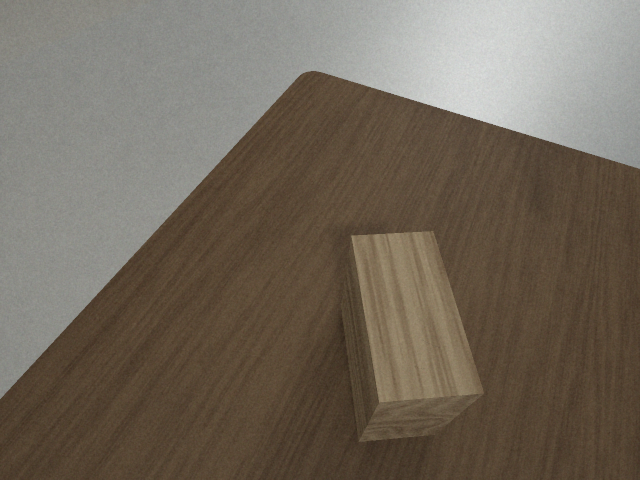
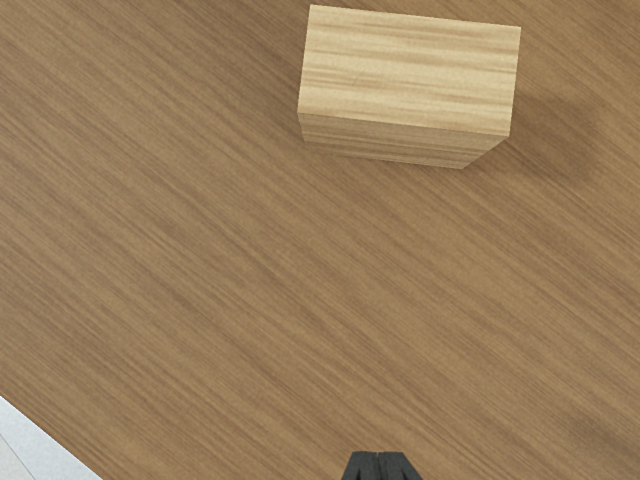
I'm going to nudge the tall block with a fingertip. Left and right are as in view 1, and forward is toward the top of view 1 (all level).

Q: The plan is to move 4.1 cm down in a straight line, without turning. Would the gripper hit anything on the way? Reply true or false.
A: false
